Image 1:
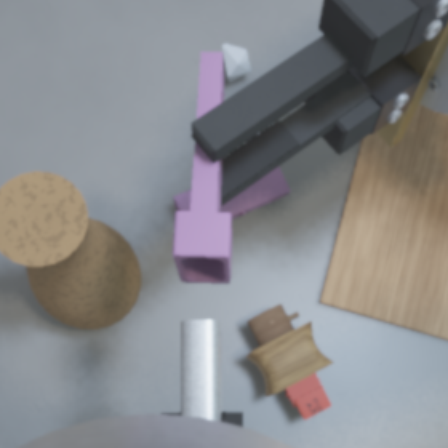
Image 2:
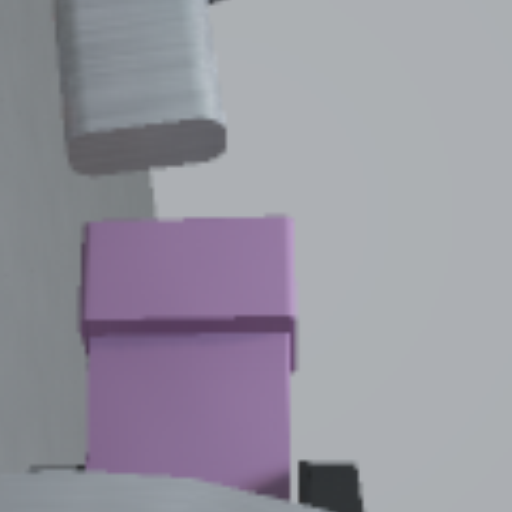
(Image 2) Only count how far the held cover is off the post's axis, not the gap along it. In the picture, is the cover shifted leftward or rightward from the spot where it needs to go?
It's shifted rightward.

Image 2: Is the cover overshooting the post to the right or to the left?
right

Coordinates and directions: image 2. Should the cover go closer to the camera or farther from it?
Farther

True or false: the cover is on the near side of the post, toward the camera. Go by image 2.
True

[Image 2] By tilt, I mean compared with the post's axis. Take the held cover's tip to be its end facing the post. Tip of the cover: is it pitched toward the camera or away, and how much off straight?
Away, 2.5°

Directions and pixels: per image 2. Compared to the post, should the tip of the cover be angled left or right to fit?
Left.

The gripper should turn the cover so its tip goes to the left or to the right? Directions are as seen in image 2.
So the tip goes to the left.

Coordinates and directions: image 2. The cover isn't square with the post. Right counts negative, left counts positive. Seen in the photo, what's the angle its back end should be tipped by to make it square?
-6.9°
